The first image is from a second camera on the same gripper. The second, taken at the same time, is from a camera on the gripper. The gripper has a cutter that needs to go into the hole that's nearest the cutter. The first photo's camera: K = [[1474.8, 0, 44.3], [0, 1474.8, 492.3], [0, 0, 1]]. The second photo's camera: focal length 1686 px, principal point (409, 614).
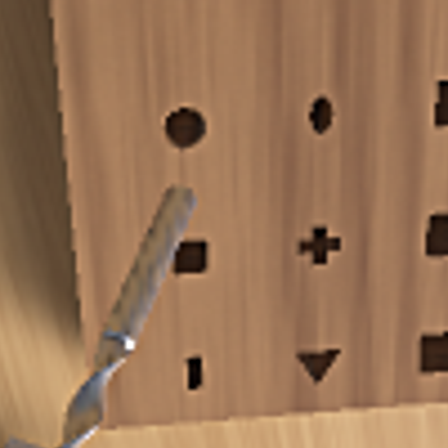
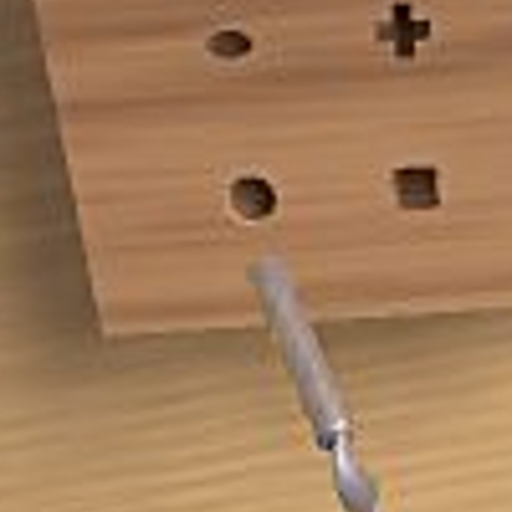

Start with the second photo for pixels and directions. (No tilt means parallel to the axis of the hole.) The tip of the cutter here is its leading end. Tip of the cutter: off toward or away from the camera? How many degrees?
Toward, 18°
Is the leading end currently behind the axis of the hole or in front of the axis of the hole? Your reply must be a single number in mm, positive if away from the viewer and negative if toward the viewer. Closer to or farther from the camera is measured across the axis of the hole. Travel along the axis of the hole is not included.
1
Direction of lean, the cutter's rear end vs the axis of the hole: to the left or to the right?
Right
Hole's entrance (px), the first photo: (184, 127)
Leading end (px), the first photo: (182, 195)
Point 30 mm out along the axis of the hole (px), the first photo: (199, 213)
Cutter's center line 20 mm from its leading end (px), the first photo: (137, 295)
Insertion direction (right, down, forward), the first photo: [0.00, -0.59, 0.80]
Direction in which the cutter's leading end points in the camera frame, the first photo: [0.36, -0.80, 0.49]
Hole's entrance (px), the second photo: (251, 200)
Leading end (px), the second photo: (264, 266)
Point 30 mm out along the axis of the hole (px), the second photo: (231, 298)
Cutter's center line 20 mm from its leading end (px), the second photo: (313, 382)
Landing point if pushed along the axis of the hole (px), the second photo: (273, 210)
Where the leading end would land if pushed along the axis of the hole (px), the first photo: (174, 146)
